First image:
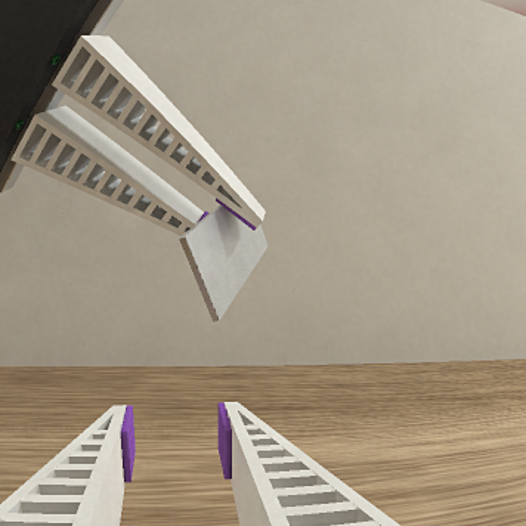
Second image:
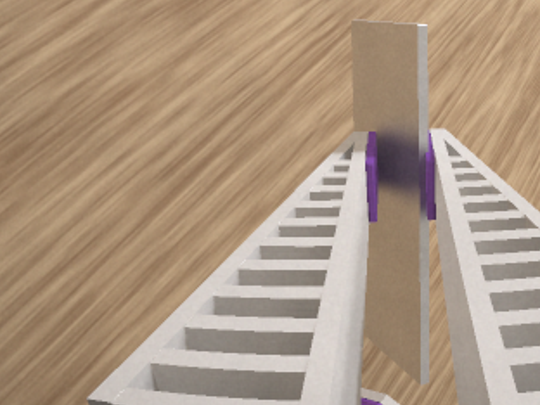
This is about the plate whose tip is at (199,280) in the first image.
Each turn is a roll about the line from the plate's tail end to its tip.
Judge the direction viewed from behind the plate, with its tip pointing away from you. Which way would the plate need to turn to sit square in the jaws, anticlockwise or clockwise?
clockwise
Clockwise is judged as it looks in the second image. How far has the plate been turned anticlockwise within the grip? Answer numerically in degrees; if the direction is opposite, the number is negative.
+30
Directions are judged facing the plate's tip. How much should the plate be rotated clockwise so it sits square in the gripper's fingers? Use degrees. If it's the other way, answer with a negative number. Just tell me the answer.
-30
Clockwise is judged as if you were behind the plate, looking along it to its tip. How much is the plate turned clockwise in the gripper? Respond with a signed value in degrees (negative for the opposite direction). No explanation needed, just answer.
-30
